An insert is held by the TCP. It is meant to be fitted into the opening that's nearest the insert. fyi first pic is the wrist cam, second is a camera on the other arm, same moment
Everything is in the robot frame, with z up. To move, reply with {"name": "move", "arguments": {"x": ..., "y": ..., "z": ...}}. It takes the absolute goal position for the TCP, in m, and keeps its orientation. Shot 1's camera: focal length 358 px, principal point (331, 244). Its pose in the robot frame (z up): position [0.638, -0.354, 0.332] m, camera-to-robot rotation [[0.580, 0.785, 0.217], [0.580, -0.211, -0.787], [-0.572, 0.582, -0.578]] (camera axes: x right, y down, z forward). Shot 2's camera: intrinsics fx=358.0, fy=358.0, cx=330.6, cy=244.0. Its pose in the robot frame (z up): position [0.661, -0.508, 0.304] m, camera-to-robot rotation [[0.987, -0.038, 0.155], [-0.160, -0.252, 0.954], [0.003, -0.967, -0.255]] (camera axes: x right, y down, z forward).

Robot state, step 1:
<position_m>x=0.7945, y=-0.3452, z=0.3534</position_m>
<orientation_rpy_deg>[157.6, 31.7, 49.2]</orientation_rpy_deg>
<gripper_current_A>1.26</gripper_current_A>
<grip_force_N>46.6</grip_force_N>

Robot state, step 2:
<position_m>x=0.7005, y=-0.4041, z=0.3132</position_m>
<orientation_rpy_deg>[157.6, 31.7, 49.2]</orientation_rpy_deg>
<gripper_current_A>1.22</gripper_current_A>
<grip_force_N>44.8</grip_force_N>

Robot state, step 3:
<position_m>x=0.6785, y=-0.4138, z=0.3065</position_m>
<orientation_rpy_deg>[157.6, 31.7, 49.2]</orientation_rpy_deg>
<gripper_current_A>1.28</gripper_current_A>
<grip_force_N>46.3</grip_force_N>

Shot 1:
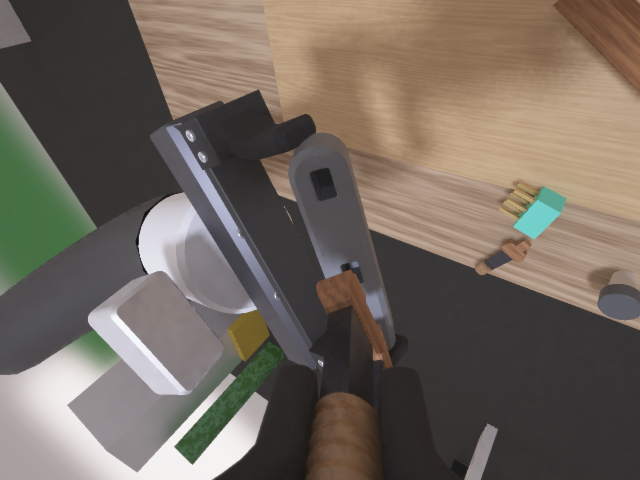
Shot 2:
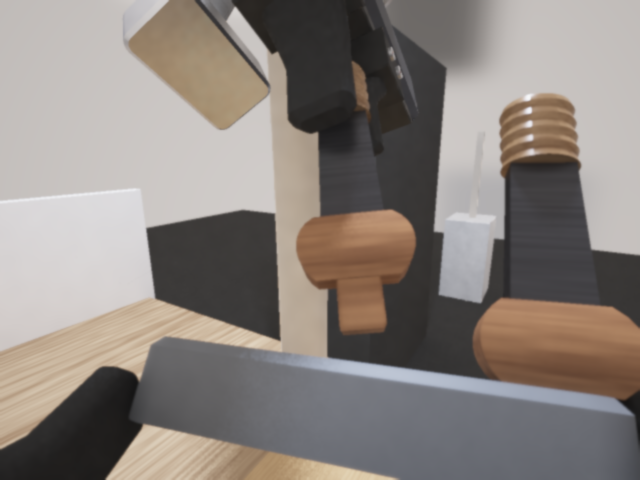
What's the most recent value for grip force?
46.3 N
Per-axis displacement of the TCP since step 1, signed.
x=-0.1160, y=-0.0686, z=-0.0469
